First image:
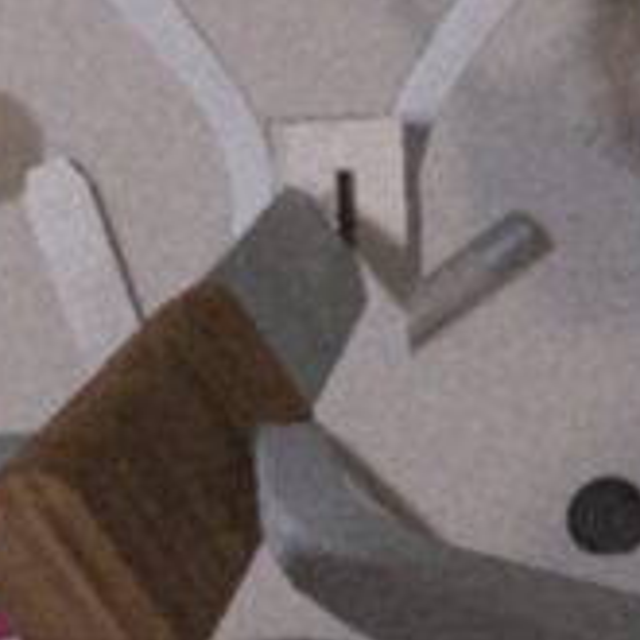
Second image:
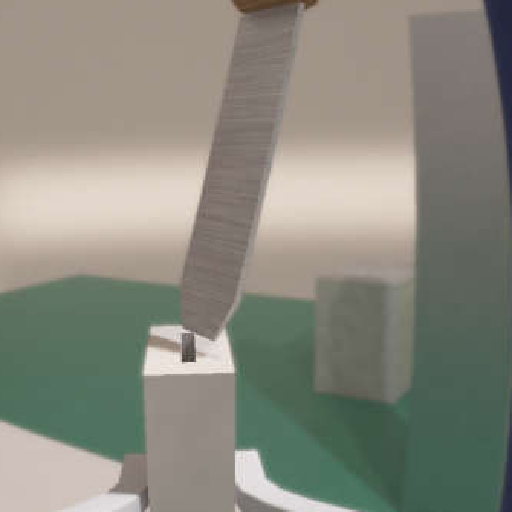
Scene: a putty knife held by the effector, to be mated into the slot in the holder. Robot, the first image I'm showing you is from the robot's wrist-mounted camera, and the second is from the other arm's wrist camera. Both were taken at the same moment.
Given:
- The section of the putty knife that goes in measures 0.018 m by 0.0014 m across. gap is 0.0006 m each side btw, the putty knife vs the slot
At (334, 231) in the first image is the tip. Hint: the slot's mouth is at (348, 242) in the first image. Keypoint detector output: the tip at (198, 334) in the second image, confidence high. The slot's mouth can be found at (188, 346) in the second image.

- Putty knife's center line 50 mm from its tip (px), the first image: (262, 337)
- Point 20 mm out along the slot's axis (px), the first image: (367, 255)
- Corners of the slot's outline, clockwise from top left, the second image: (181, 333), (194, 333), (196, 362), (181, 362)
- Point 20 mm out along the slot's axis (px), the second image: (185, 241)
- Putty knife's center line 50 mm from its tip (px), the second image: (258, 72)
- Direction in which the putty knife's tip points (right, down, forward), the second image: [-0.23, 0.97, -0.04]
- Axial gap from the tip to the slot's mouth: 2.8 mm
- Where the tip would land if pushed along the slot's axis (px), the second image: (198, 349)
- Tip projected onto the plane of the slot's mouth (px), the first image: (332, 230)

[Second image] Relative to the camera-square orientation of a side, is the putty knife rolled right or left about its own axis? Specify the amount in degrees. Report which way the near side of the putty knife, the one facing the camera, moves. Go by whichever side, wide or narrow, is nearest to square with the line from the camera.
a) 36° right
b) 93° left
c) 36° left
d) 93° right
a

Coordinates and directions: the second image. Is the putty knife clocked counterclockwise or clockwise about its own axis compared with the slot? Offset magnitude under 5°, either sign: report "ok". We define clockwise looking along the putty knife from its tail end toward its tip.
Counterclockwise

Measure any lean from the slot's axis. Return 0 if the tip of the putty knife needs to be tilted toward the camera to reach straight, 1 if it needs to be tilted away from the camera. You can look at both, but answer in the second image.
1

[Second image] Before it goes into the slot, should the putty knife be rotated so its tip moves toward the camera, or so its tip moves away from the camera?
It should be rotated so its tip moves away from the camera.

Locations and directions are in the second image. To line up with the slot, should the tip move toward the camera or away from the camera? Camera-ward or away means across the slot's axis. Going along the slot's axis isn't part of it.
Away

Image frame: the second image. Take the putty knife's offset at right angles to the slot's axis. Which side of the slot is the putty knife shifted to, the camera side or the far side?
The camera side, 1.7 mm.

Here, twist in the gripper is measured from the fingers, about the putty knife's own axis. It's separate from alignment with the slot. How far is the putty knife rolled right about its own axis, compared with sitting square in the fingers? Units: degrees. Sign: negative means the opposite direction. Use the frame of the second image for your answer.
33

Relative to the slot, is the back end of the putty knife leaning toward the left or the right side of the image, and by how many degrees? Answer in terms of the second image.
Toward the right side, 15 degrees

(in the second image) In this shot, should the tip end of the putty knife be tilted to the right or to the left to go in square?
It should be tilted to the right.
